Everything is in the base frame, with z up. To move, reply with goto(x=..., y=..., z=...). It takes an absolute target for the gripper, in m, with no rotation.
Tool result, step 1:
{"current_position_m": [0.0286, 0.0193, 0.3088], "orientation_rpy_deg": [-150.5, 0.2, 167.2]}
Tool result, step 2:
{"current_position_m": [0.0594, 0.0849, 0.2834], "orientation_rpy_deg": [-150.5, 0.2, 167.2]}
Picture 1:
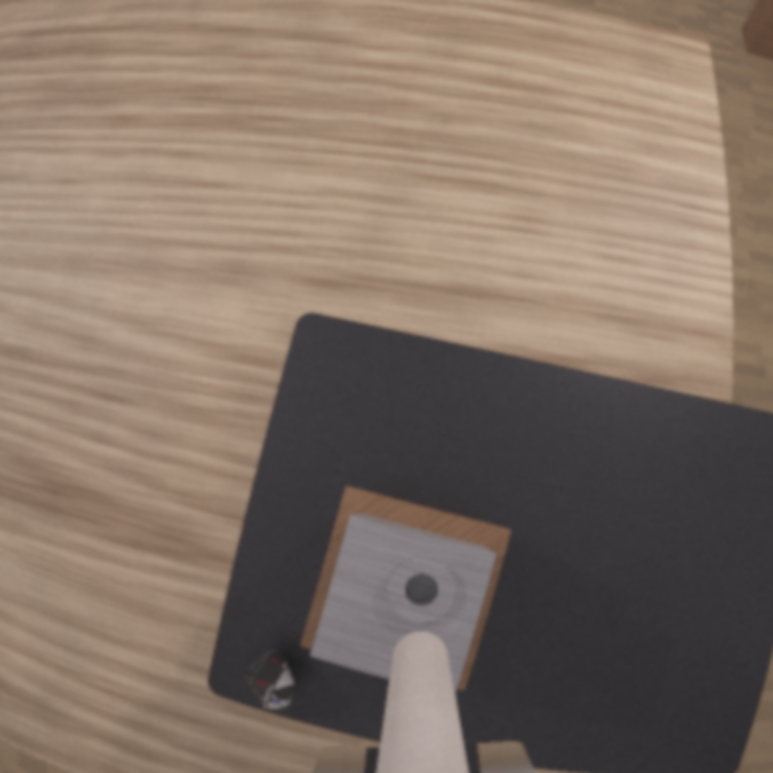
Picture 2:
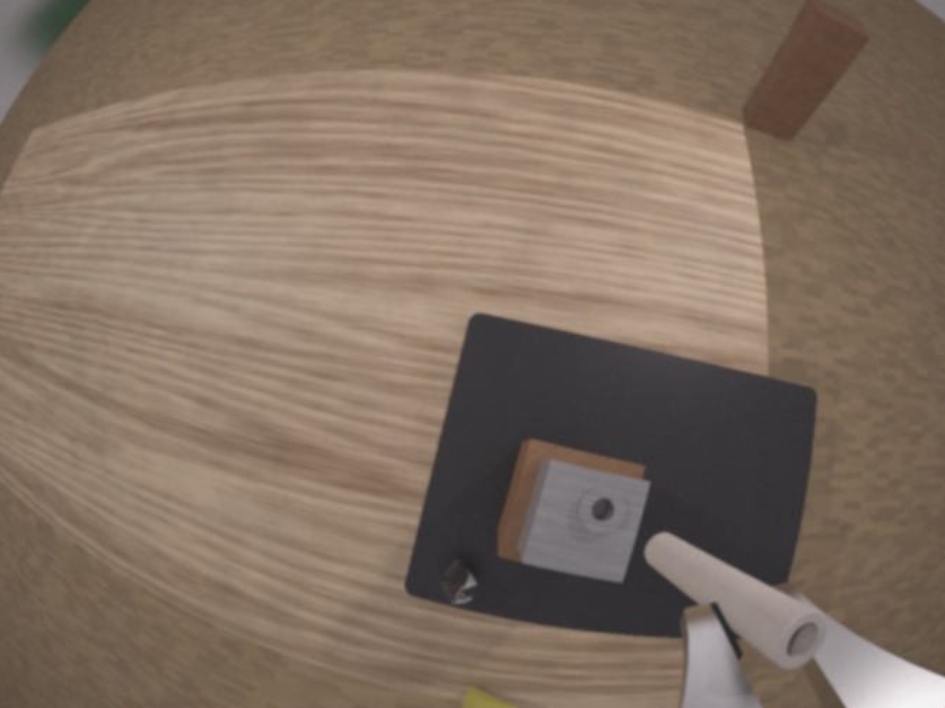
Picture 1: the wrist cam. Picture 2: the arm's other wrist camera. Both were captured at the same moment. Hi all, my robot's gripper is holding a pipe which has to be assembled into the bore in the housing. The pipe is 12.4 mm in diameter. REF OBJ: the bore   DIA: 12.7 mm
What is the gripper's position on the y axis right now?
0.0849 m
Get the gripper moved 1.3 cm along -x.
goto(x=0.0464, y=0.0849, z=0.2834)
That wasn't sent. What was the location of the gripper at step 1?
[0.0286, 0.0193, 0.3088]
